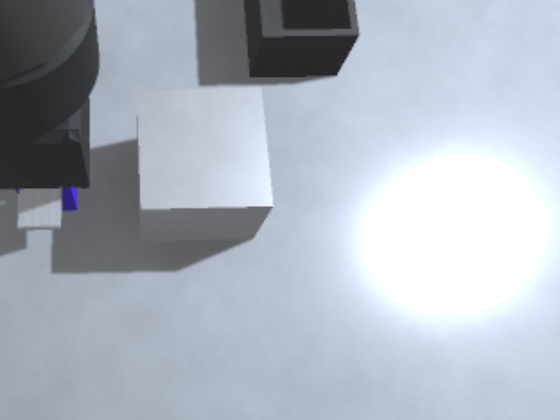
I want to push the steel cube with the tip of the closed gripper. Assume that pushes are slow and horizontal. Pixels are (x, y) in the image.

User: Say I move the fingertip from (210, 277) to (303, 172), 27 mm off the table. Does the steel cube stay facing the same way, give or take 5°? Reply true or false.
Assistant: false
